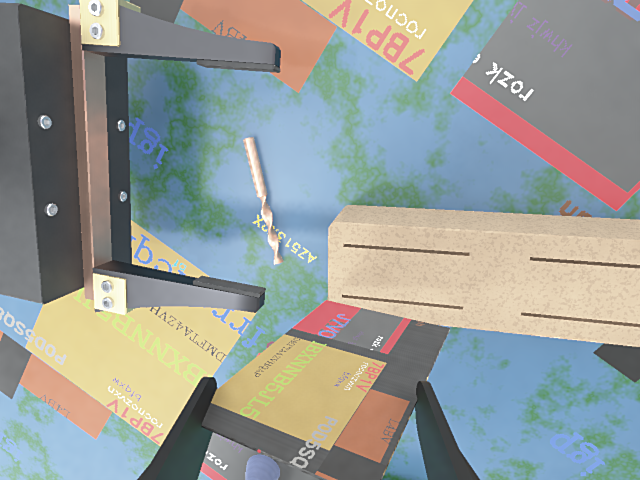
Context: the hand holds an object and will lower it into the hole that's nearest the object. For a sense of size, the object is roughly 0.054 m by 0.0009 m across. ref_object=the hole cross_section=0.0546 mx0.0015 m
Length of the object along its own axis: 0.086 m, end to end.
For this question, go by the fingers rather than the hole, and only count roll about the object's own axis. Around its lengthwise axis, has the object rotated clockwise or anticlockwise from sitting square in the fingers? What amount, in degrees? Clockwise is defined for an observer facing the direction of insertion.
0°

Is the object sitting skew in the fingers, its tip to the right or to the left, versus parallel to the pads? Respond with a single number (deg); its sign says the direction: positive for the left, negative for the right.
-26

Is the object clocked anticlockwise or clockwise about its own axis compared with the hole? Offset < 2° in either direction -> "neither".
neither

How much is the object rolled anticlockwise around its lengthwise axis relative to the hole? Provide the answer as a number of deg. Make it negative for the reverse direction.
0

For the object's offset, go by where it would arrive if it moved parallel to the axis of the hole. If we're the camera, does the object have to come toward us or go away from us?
away from us

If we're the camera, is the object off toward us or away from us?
toward us

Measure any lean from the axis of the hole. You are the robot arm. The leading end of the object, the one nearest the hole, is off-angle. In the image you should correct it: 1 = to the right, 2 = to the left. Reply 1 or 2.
2

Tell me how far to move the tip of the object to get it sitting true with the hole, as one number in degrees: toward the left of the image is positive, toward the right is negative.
15°

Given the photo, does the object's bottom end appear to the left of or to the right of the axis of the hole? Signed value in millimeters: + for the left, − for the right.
6

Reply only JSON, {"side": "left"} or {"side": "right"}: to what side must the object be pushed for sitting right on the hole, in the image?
{"side": "right"}

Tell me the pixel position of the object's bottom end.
x=384, y=313

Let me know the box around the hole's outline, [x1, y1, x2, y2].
[343, 294, 461, 309]

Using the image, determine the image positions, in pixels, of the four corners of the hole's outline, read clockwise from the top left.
x=343, y=294, x=461, y=306, x=461, y=309, x=343, y=297

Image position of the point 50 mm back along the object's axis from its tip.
x=331, y=376

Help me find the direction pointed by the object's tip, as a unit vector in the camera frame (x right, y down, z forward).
[0.46, -0.25, 0.85]

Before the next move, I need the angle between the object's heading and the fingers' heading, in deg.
26°

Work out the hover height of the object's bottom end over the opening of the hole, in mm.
19 mm

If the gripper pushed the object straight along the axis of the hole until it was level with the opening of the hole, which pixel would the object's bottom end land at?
x=387, y=295

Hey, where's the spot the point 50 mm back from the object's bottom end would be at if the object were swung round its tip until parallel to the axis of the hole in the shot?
x=370, y=388
